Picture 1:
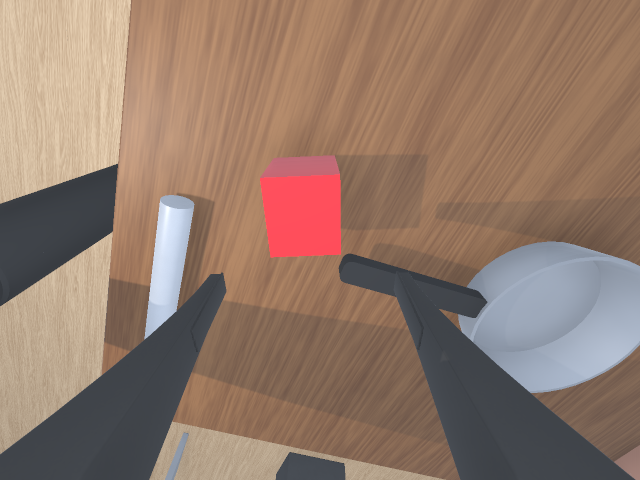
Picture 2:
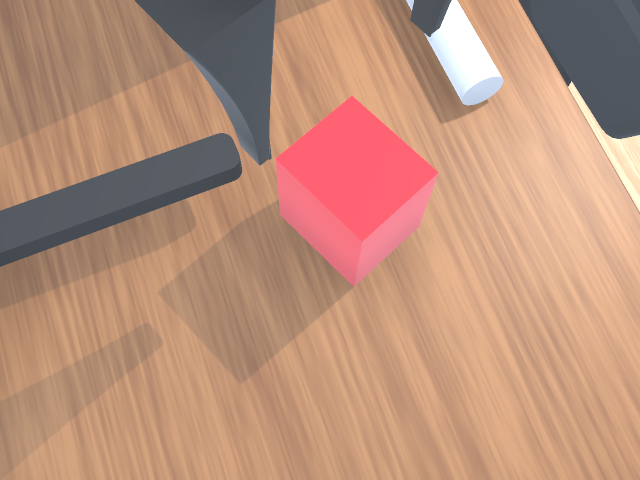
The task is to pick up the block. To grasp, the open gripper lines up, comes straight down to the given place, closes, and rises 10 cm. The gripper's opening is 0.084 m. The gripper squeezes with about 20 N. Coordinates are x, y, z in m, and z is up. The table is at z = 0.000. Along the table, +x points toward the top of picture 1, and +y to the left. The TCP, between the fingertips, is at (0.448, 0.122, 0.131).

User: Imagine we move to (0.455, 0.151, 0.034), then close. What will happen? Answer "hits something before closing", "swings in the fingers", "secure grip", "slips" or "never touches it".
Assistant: hits something before closing

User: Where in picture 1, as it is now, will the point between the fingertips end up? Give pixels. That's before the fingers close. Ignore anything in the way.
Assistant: (275, 202)

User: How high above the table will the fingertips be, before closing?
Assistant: 0.034 m
